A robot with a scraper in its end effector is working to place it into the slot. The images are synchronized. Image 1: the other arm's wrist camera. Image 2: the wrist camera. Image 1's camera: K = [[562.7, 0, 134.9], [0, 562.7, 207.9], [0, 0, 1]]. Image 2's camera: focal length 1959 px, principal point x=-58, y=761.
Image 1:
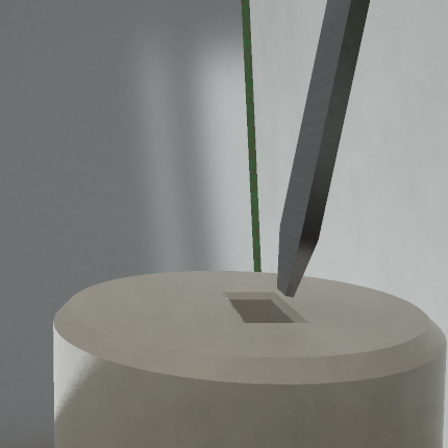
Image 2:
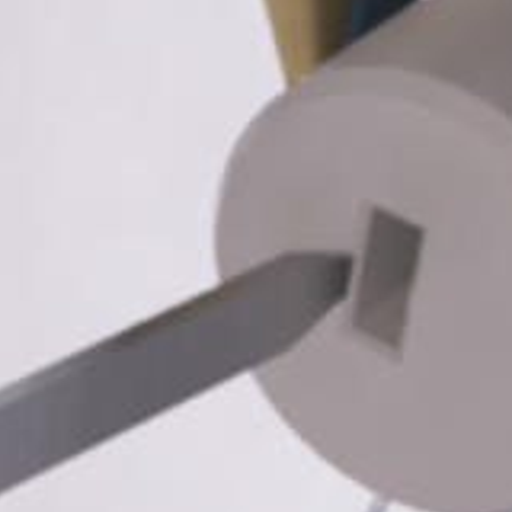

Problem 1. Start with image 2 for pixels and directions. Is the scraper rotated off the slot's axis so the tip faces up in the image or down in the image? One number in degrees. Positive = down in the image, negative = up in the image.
9
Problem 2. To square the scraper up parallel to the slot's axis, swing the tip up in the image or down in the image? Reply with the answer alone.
up
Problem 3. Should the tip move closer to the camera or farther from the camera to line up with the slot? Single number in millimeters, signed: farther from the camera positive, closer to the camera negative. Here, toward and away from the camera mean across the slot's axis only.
-0.8
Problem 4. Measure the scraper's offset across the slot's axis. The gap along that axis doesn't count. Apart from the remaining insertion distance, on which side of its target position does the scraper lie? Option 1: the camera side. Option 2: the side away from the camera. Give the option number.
2
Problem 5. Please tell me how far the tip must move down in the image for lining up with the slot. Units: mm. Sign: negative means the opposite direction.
3.0
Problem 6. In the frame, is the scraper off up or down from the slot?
up
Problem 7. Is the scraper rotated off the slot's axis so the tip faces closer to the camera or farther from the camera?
closer
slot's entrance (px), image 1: x=260, y=305
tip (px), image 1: x=284, y=292
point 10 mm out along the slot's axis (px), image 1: x=262, y=231
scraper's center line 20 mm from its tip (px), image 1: x=316, y=142
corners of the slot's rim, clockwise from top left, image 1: x=228, y=293, x=270, y=293, x=300, y=320, x=249, y=320
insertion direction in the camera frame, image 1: [0.00, 1.00, 0.07]
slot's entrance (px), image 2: x=380, y=284
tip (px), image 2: x=347, y=273
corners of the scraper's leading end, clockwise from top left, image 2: x=347, y=251, x=354, y=256, x=347, y=294, x=339, y=289
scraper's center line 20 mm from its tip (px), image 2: x=198, y=345
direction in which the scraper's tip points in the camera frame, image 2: [0.81, -0.45, 0.38]
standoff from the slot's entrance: 2.0 mm
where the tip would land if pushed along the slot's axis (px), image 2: x=358, y=264
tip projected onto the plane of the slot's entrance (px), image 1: x=284, y=307
